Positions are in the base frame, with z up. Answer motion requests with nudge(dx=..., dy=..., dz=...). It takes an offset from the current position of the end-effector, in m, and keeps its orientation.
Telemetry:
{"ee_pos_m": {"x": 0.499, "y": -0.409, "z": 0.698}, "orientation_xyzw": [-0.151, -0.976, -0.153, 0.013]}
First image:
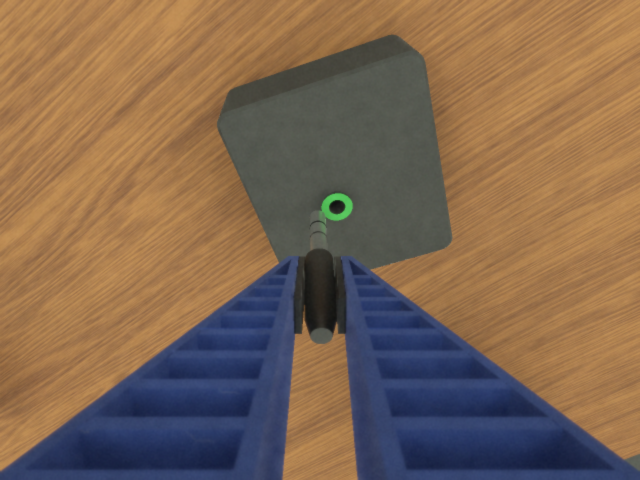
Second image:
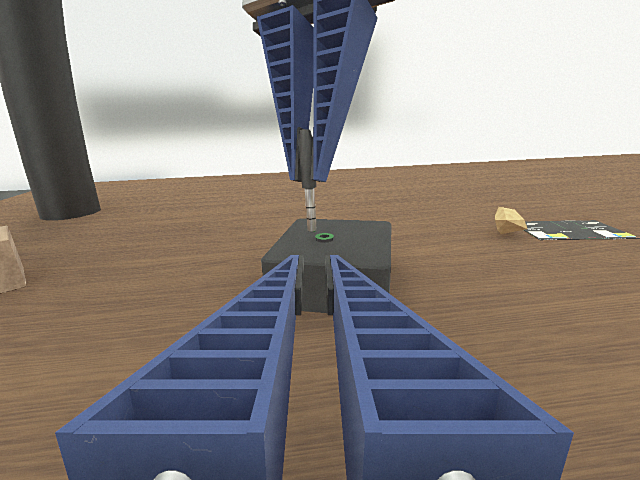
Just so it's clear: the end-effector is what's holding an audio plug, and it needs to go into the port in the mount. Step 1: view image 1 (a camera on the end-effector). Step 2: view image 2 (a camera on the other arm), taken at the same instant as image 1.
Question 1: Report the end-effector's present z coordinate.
0.698

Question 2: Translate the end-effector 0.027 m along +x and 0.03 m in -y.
nudge(dx=0.027, dy=-0.030, dz=0.000)
